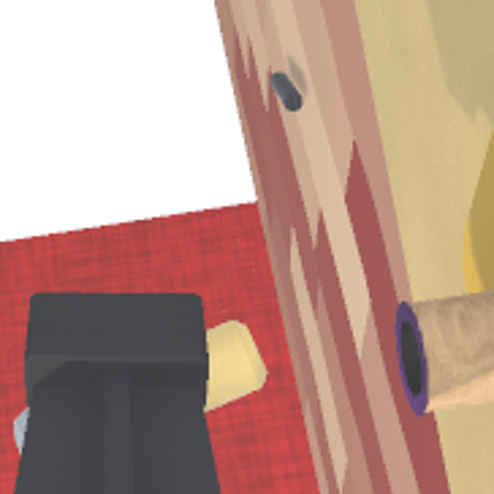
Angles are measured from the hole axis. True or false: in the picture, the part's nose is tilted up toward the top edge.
True
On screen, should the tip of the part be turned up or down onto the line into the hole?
down
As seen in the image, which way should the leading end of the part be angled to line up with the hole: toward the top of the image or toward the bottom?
bottom
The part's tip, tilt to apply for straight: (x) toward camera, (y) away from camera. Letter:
y
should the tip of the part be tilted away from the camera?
yes
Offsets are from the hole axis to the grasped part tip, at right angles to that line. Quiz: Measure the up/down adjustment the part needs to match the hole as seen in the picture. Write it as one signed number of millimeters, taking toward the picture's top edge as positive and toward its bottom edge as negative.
-4.6 mm
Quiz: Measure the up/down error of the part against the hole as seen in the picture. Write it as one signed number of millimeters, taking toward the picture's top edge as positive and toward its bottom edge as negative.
+4.6 mm
